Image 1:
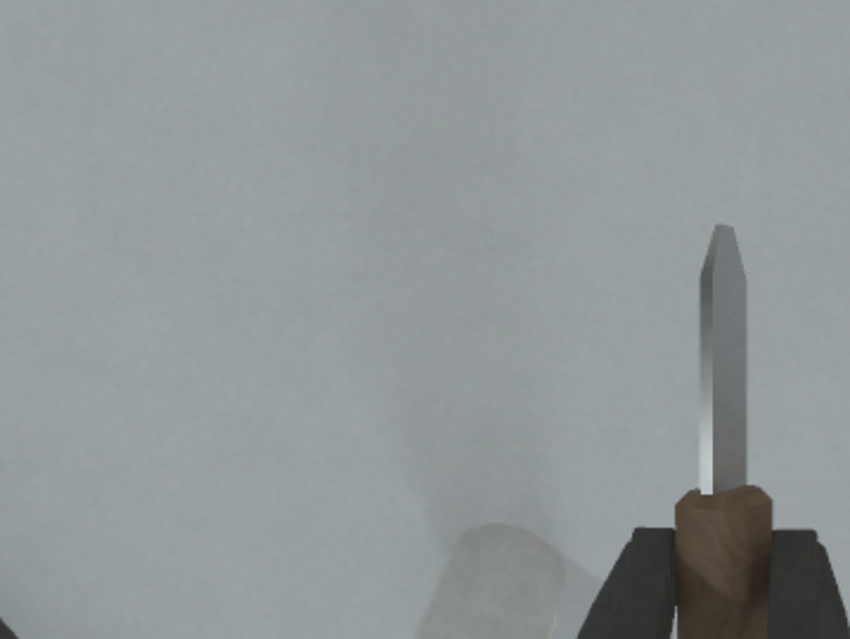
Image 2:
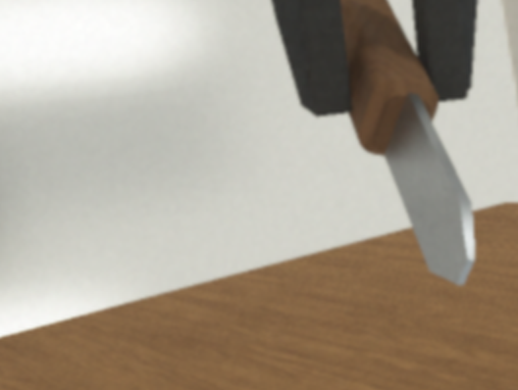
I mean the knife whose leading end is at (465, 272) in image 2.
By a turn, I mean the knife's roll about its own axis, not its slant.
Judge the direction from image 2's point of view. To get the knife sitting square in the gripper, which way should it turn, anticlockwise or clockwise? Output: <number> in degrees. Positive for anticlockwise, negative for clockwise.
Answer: 19
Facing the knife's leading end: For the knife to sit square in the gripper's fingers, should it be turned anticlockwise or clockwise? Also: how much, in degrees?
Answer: anticlockwise, 19°
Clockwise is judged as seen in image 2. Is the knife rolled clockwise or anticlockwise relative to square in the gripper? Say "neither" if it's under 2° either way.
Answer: clockwise
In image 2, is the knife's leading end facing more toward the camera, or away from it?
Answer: toward
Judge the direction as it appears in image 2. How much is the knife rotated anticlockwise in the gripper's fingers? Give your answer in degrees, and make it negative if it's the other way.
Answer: -19
